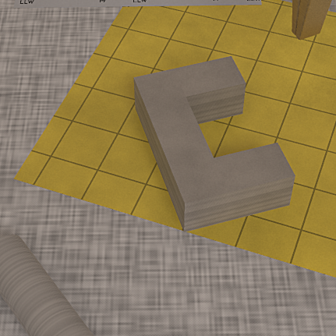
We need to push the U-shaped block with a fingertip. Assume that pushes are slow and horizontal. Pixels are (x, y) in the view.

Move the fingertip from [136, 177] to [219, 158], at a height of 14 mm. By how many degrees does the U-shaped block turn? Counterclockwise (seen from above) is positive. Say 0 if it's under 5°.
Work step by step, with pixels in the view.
In the view, it goes mostly right.
The center of mass is at [200, 141].
The push's line passes below the center of mass.
Pushing right, below the center of mass, turns it counterclockwise.
Answer: 28
